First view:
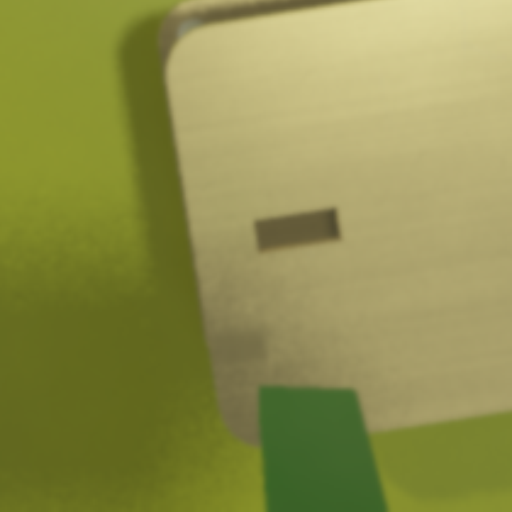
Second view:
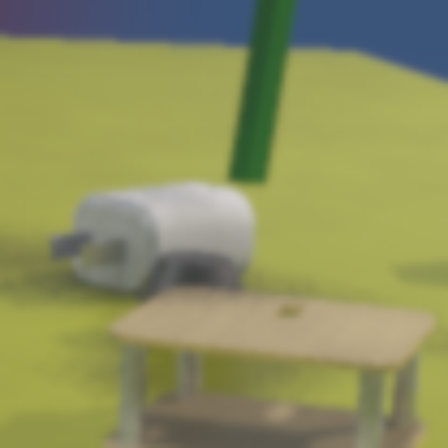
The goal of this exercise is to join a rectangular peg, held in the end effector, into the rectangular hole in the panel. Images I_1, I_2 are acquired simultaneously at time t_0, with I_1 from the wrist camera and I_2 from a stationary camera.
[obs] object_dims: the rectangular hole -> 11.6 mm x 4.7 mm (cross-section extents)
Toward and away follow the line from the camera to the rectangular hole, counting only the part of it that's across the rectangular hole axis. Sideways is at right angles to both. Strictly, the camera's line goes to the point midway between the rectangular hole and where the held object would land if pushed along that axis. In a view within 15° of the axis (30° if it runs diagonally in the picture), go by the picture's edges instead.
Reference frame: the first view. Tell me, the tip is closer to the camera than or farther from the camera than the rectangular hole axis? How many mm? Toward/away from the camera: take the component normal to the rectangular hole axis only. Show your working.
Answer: The first view: tip at [307, 406], rectangular hole at [297, 230]
The second view: tip at [246, 182], rectangular hole at [289, 311]
Let g be the gap along the axis, d the offset away from the first view's camera, and s the offset to the right in the first view
s ≈ -6.8 mm
In the first view it looks 18.1 mm out along the axis: 0.34 g + 0.94 d + 0.05 s = 18.1
In the second view it looks 25.7 mm out along the axis: 0.98 g - 0.21 s = 25.7
Solving: g = 24.8 mm, d = 10.7 mm
Answer: Farther, 10.7 mm

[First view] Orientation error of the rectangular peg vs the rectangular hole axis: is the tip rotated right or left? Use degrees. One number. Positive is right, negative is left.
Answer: +3

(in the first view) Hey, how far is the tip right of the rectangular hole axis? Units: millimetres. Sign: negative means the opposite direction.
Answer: -6.8

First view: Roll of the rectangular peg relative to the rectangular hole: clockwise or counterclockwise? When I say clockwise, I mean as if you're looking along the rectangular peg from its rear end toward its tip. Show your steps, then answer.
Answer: Across its tip, its midline runs from [258, 404] to [356, 407]
Matched to the rectangular hole, that would run from [259, 411] to [355, 400]
So it's rolled about 9° clockwise
Answer: Clockwise

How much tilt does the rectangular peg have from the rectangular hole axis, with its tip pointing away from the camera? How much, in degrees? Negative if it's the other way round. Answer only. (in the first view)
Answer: +6

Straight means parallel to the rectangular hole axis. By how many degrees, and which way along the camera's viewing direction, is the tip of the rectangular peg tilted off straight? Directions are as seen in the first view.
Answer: 6° away from the camera
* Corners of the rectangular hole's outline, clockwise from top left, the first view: [253, 220], [337, 206], [342, 240], [258, 254]
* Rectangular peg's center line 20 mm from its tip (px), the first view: [320, 481]
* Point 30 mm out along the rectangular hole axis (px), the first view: [337, 319]
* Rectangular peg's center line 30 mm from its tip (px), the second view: [270, 36]
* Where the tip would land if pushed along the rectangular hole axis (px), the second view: [239, 301]
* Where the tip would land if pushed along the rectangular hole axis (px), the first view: [278, 320]
